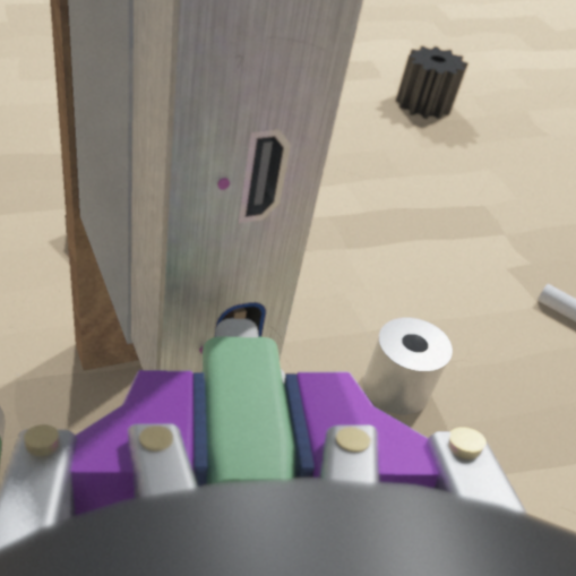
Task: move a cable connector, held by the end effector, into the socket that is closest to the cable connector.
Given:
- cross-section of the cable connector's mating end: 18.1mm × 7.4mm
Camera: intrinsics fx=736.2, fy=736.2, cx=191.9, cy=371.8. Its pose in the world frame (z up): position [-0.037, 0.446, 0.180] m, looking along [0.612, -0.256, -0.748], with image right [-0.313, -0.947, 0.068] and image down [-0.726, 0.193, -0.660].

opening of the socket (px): [237, 342]
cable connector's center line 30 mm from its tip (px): [244, 476]

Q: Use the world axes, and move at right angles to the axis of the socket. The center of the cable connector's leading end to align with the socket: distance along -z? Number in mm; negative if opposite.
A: 3
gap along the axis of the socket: 6 mm

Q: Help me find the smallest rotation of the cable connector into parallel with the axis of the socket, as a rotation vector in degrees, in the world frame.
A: [0, -12, 18]

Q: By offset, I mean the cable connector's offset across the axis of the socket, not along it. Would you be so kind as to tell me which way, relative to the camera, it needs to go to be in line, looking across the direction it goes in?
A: Away from the camera

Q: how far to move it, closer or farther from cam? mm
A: farther, 4 mm

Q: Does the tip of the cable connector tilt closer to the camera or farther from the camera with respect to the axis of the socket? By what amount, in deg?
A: farther, 18.5°

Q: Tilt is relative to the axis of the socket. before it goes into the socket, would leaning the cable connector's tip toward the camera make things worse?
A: no
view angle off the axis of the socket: 51.6°

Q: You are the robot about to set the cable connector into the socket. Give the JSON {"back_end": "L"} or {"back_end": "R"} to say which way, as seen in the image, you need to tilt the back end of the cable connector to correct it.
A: {"back_end": "R"}

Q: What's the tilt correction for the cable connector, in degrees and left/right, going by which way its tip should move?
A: 12.0° left
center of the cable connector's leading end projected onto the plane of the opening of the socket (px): [222, 335]

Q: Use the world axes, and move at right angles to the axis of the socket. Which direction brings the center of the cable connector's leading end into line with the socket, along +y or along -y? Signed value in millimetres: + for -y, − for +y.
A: 3

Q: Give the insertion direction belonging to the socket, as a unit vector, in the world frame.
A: [1.00, 0.00, 0.00]
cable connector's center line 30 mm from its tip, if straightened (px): [300, 494]
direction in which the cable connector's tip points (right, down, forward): [-0.01, -0.60, 0.80]
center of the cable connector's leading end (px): [234, 359]
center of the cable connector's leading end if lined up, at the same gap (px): [249, 366]
